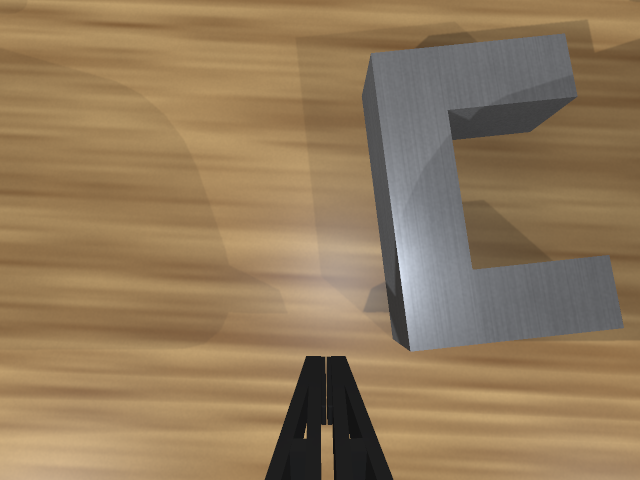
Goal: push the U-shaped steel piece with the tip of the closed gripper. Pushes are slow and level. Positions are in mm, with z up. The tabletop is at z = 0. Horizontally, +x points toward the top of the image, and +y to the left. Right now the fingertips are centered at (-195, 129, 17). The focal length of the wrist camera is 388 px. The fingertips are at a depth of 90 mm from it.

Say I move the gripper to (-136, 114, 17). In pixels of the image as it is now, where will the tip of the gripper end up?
(382, 119)

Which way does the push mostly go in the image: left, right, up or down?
up

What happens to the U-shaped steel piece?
It slides, and turns clockwise by about 10° (seen from above).
